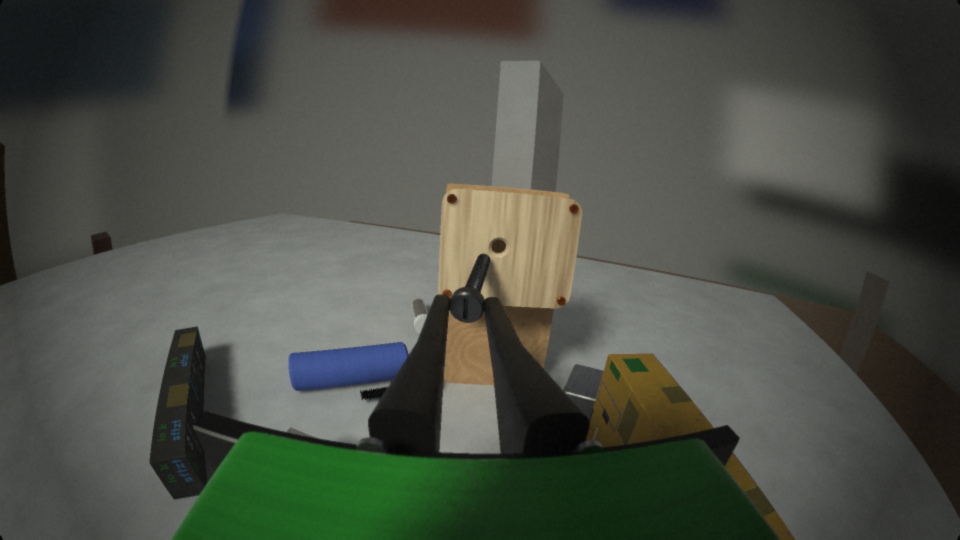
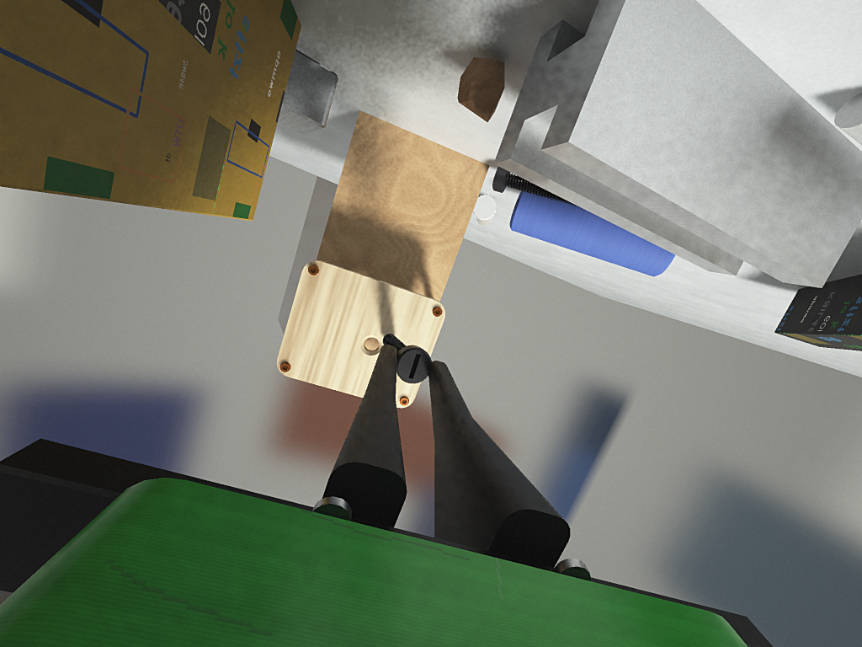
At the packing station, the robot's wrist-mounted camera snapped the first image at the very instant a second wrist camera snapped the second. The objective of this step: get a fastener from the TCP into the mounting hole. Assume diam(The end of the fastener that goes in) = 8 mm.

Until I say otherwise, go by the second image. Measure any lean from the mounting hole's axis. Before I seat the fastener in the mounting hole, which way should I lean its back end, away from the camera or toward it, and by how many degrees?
Away from the camera, by 6 degrees.
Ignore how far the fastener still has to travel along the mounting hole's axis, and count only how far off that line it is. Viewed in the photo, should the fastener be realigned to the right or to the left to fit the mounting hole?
Left
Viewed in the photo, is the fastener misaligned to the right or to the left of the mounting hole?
Right
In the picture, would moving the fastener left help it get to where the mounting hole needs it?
Yes
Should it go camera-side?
No.
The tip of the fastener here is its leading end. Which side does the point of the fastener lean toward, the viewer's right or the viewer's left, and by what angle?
The viewer's left, 10°
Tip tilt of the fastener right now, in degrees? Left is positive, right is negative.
+10°
